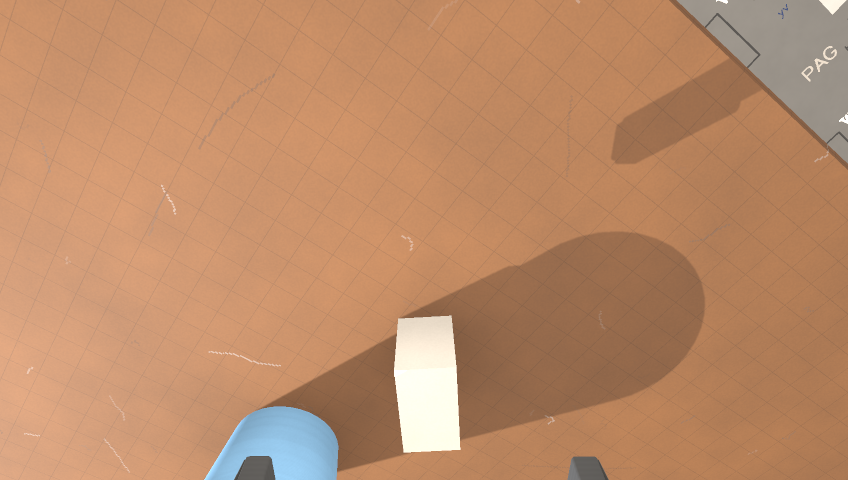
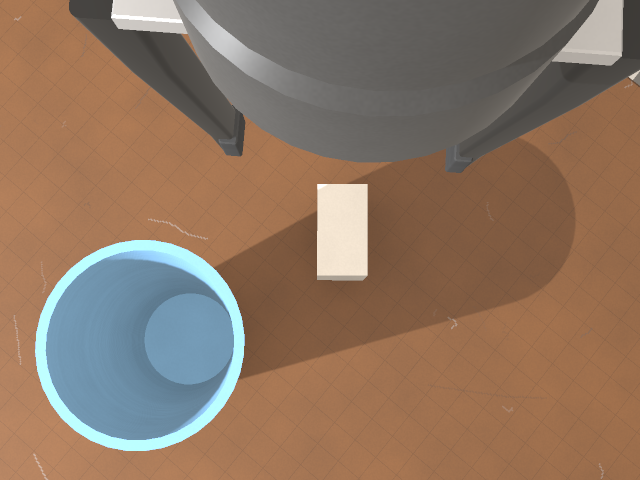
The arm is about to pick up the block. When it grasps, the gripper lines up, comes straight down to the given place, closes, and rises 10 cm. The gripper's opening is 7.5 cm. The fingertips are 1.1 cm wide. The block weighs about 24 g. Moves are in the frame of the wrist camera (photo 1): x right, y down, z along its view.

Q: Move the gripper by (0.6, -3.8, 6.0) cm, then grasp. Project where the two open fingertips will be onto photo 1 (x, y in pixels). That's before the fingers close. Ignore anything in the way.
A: (340, 297) and (537, 297)

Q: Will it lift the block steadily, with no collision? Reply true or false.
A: false

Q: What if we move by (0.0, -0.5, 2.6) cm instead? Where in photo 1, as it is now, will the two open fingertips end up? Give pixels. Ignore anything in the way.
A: (300, 417) and (543, 417)
